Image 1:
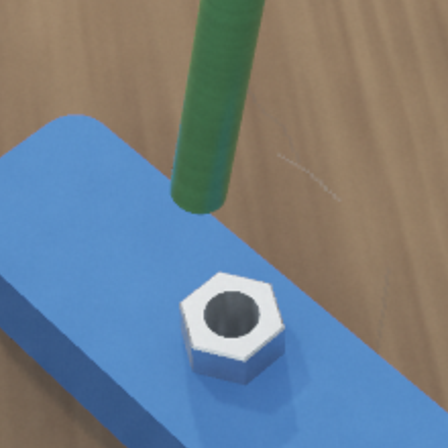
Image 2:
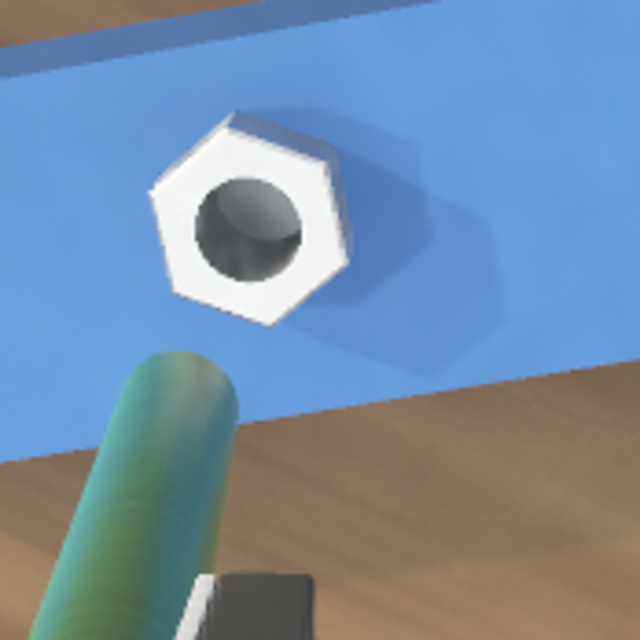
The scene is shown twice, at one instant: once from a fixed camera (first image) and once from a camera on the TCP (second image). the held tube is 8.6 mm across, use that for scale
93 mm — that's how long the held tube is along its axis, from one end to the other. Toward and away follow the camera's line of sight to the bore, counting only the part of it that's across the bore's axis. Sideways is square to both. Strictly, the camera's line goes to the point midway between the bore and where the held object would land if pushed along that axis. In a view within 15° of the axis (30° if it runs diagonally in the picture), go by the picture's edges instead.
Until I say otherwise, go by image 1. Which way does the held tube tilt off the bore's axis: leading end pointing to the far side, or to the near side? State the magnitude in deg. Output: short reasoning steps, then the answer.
Leading end at [198, 190]
30 mm back along its center line: [221, 62]
If it were straight, that would be at [192, 58]
The difference has a component of 3.8 px to the near side
At about 5.5 px/mm, that's 3.8 / 5.5 = 0.7 mm
Its rear end leans asin(0.7 / 30) = 1° that way, so its leading end points to the far side
Answer: far side, 1 deg
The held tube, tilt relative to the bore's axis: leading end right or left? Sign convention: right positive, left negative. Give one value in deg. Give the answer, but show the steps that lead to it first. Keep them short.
Leading end at [198, 190]
30 mm back along its center line: [221, 62]
If it were straight, that would be at [192, 58]
The difference has a component of 29.0 px right
At about 7.25 px/mm, that's 29.0 / 7.25 = 4.0 mm
Its rear end leans asin(4.0 / 30) = 8° that way, so its leading end points left
Answer: -8
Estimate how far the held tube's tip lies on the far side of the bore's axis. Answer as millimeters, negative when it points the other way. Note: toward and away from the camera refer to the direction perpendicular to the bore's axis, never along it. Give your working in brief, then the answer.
Image 1: leading end at [198, 190], bore at [231, 314]
Image 2: leading end at [179, 409], bore at [248, 230]
Let g be the gap along the axis, d the offset away from image 1's camera, and s the offset to the right in image 1
s ≈ -4.4 mm
In image 1 it looks 18.2 mm out along the axis: 0.56 g + 0.83 d + 0.01 s = 18.2
In image 2 it looks 1.0 mm across the axis (right is positive): -1.0 d + 0.09 s = 1.0
Solving: g = 34.6 mm, d = -1.4 mm
Answer: -1.4
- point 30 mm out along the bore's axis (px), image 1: [228, 200]
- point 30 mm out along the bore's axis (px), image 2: [200, 332]
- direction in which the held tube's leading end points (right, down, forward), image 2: [-0.05, -0.29, 0.96]
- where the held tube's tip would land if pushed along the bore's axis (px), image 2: [237, 281]
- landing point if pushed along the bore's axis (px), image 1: [204, 322]
